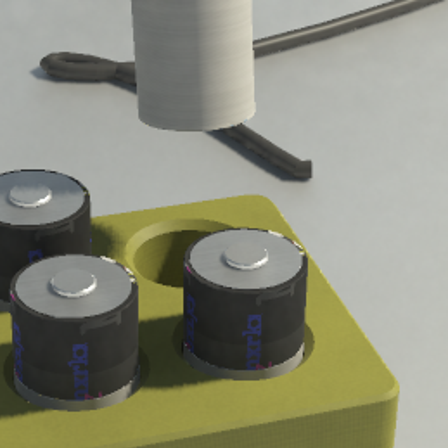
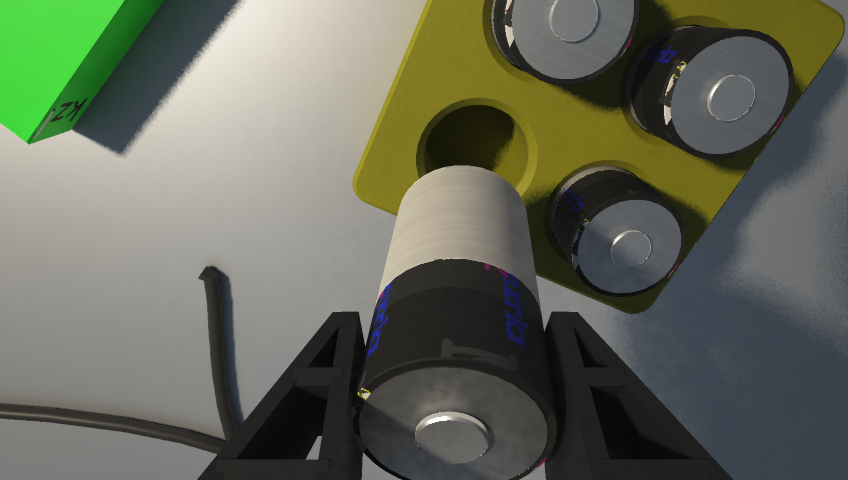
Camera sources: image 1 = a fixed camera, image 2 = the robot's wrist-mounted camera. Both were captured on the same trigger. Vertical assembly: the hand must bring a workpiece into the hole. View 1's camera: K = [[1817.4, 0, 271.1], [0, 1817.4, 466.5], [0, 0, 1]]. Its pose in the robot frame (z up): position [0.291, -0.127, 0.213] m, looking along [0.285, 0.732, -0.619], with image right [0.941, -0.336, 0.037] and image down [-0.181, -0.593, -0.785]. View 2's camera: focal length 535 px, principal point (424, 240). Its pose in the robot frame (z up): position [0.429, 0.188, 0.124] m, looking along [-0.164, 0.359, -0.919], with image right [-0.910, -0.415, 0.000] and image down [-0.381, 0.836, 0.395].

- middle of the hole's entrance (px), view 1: (191, 252)
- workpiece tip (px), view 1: (196, 115)
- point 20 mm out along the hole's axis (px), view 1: (192, 175)
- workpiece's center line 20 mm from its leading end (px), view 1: (192, 25)
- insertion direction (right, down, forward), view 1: [-0.04, 0.78, 0.62]
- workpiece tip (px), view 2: (461, 222)
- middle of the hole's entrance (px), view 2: (476, 159)
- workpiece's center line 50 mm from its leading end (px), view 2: (451, 433)
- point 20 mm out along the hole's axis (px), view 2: (485, 183)
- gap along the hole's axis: 31.1 mm
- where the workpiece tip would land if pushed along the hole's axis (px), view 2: (453, 178)
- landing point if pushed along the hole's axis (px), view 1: (195, 235)
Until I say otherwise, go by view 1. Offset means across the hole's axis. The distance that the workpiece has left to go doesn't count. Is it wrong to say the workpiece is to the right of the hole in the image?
No
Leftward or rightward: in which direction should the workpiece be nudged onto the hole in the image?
Leftward
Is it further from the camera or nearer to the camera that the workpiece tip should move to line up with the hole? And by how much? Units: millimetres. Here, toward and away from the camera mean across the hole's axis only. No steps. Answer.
nearer, 7.4 mm
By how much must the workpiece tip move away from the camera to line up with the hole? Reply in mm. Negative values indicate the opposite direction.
-7.4
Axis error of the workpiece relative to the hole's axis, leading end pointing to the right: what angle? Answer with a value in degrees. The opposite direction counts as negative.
3
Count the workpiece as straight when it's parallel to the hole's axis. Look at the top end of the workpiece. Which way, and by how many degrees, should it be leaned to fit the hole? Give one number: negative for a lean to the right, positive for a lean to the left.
-3°
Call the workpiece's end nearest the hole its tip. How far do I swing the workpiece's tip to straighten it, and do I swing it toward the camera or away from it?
11°, away from the camera
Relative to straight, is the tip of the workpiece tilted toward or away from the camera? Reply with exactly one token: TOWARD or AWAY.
TOWARD
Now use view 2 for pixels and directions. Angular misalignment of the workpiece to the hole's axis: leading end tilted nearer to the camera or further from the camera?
nearer
